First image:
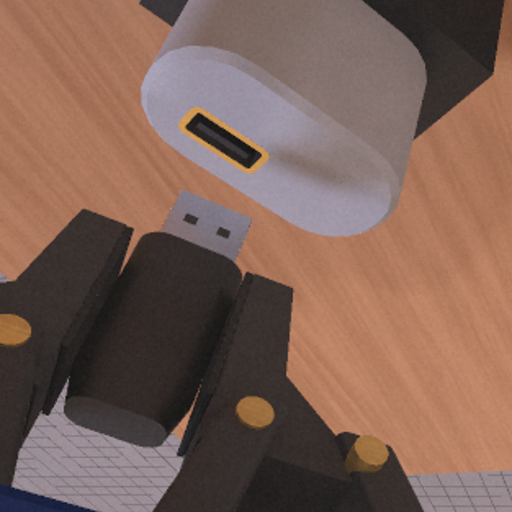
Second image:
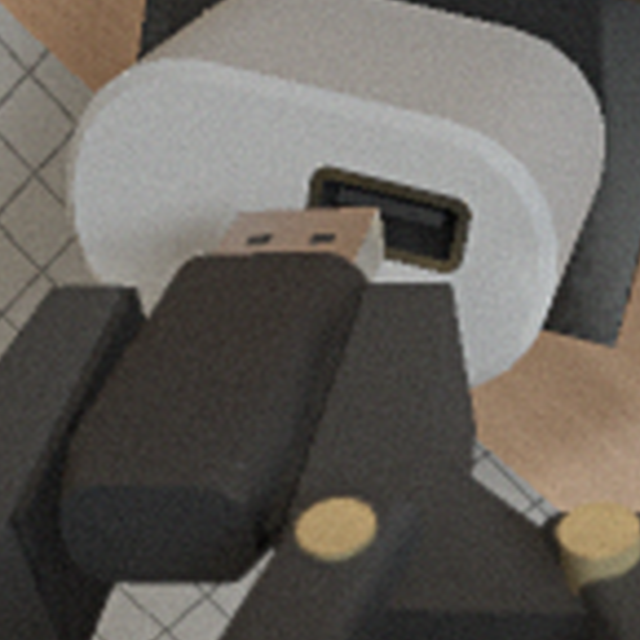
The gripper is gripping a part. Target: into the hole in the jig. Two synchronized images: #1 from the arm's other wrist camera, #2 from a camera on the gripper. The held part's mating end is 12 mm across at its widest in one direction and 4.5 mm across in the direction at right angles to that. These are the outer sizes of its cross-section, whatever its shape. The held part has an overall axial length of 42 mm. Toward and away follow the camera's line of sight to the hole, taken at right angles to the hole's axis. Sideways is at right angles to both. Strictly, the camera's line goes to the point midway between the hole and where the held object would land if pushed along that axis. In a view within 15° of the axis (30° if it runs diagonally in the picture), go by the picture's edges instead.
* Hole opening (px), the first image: (224, 141)
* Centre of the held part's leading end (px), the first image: (214, 212)
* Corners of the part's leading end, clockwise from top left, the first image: (181, 187), (253, 218), (245, 235), (175, 206)
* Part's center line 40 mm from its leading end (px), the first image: (121, 410)
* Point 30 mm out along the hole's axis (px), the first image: (163, 277)
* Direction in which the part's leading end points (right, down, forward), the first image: [0.09, -0.70, 0.71]
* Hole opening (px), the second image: (386, 220)
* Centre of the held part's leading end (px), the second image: (311, 233)
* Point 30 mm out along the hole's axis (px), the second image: (289, 362)
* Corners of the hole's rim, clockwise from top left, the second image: (323, 176), (459, 210), (449, 263), (314, 229)
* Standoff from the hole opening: 12.3 mm
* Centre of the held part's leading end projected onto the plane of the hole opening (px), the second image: (350, 183)
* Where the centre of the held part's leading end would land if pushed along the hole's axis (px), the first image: (236, 161)
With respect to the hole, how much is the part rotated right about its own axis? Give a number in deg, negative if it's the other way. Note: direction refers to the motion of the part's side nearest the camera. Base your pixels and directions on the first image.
-15.5
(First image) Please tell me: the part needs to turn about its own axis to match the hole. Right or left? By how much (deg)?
Right, 15.5°
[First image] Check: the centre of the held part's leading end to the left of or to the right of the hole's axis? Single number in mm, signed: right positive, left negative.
3.0
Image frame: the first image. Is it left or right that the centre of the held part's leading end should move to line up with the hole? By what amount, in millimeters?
Left, 3.0 mm
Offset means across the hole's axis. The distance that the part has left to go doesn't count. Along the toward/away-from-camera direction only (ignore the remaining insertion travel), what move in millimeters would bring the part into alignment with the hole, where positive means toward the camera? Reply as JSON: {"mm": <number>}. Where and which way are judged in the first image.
{"mm": 3.3}
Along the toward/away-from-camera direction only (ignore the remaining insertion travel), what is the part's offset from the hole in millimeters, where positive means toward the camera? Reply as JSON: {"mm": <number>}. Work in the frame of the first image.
{"mm": -3.3}
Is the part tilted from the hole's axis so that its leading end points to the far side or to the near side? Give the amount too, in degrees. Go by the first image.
Far side, 5.5°
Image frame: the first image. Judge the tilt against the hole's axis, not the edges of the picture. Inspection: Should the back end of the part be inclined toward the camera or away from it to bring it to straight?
The back end should be inclined 5.5° away from the camera.
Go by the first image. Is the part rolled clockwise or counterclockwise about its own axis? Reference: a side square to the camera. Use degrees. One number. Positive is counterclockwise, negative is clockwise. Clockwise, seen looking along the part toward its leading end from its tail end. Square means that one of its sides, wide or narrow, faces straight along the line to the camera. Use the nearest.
2.5
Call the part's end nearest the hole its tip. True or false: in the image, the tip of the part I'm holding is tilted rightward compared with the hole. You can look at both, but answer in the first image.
True
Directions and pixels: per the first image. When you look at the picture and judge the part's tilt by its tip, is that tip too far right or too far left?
The tip is too far right.
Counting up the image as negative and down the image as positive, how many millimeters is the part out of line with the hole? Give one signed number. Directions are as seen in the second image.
-3.4 mm
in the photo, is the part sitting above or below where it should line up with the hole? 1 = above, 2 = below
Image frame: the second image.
1
